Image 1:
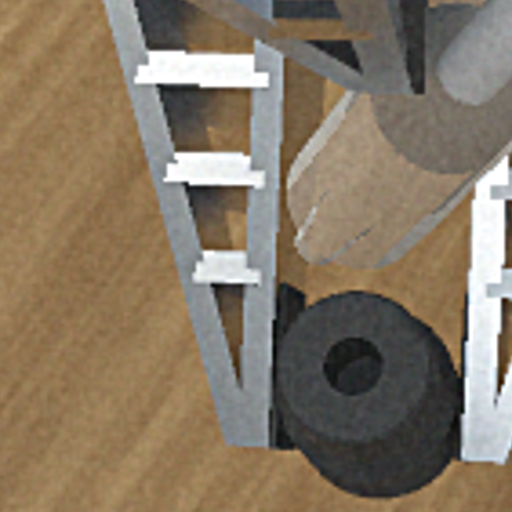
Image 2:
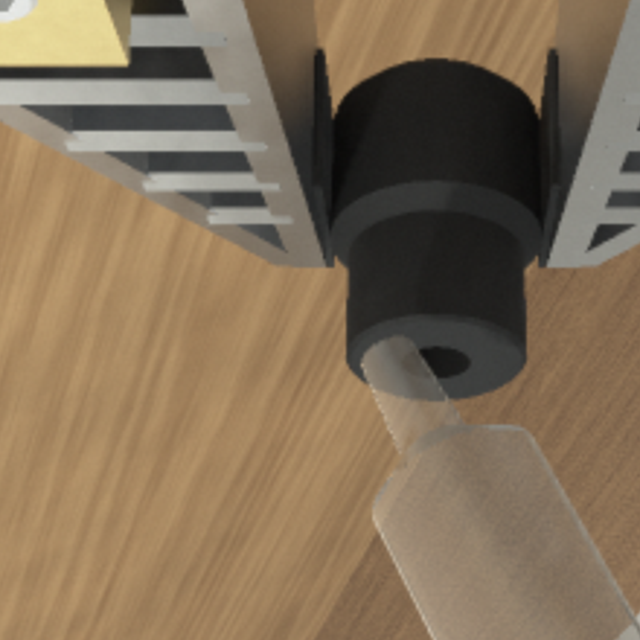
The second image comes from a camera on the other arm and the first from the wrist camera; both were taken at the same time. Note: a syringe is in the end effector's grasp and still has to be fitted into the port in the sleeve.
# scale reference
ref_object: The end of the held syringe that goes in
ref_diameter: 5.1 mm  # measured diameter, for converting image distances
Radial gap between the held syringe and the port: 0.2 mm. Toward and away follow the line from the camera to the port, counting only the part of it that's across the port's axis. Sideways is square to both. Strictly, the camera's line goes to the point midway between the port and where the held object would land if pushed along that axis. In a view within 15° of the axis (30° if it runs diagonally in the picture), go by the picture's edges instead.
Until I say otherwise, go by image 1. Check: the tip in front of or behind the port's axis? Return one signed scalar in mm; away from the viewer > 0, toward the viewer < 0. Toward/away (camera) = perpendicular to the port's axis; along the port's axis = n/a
10
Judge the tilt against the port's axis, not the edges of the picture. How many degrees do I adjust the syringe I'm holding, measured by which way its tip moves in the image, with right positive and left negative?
24°
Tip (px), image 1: (317, 243)
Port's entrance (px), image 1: (353, 366)
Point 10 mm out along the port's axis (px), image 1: (338, 340)
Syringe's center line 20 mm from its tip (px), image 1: (389, 163)
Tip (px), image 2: (387, 355)
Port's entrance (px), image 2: (436, 363)
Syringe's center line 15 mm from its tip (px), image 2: (476, 522)
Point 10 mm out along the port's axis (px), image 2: (436, 479)
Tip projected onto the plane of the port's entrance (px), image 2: (387, 299)
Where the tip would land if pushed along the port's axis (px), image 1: (325, 257)
